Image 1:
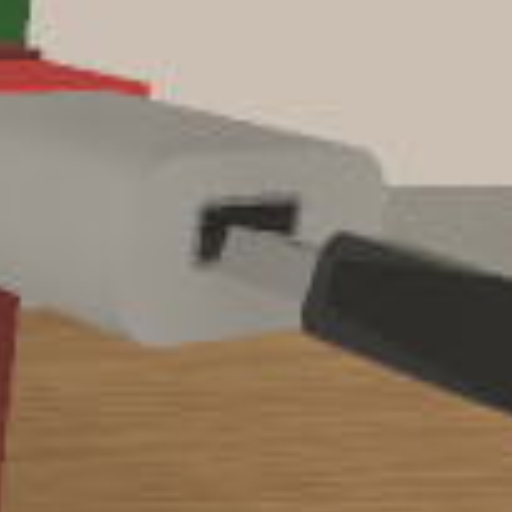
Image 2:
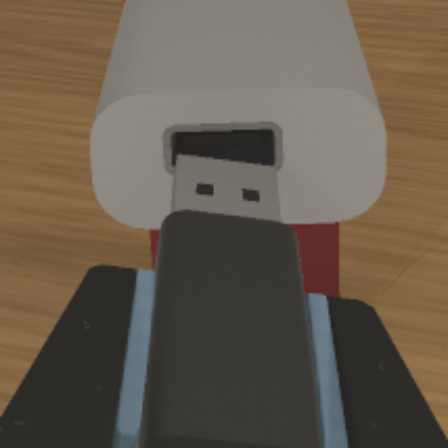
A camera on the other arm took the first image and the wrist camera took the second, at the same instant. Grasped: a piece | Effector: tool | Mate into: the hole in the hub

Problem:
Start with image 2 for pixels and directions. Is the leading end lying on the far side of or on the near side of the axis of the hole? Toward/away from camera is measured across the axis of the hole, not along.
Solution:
Far side
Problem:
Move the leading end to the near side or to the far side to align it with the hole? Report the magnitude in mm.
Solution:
1.8 mm to the near side
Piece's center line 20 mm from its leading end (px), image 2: (226, 314)
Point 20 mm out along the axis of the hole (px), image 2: (222, 273)
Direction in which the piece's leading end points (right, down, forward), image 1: [-0.56, -0.33, 0.76]
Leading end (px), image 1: (262, 254)
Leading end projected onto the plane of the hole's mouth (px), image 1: (245, 249)
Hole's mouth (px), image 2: (223, 149)
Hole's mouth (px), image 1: (247, 230)
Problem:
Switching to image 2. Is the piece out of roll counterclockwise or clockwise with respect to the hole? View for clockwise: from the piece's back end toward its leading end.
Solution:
Clockwise
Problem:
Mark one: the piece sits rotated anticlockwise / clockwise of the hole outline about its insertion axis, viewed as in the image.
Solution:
clockwise
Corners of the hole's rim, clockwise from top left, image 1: (203, 208), (296, 201), (289, 252), (197, 261)
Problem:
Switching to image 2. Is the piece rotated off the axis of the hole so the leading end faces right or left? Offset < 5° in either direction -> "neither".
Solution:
neither
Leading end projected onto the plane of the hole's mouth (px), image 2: (224, 162)
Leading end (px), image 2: (224, 174)
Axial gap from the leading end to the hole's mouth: 2.3 mm
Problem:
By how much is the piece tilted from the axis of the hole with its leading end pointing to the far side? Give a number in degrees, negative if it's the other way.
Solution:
-2.2
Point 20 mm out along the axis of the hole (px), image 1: (408, 279)
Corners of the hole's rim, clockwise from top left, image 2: (170, 132), (274, 128), (275, 166), (172, 169)
